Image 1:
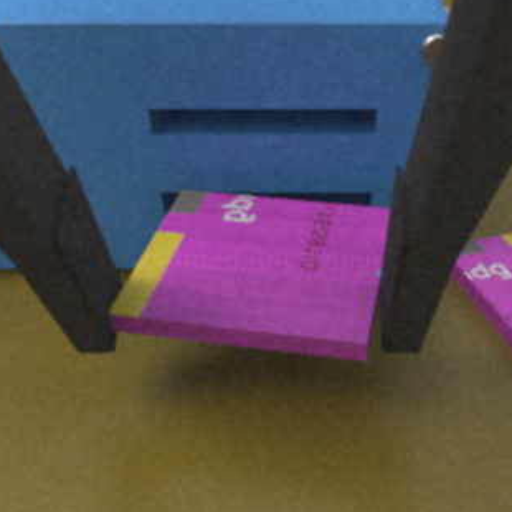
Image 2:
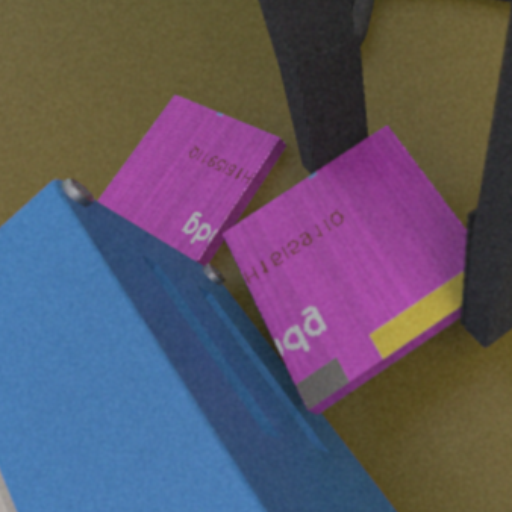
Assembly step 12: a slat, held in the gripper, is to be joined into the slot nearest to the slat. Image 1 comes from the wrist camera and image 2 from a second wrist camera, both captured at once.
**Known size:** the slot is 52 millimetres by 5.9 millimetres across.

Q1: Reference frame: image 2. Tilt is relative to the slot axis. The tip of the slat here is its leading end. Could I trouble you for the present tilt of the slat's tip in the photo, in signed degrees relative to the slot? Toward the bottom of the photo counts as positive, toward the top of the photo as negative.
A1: -10°
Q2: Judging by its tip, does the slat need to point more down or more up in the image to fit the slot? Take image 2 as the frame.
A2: down
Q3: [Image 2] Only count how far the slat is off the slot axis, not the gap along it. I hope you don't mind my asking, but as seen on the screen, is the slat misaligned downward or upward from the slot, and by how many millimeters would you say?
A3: Upward, 6 mm
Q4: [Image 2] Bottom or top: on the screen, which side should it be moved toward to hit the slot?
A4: bottom
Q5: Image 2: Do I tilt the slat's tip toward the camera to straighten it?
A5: Yes.
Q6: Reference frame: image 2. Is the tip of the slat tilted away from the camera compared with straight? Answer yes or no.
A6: yes
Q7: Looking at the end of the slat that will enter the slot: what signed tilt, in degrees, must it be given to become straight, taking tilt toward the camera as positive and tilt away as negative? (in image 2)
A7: 3°
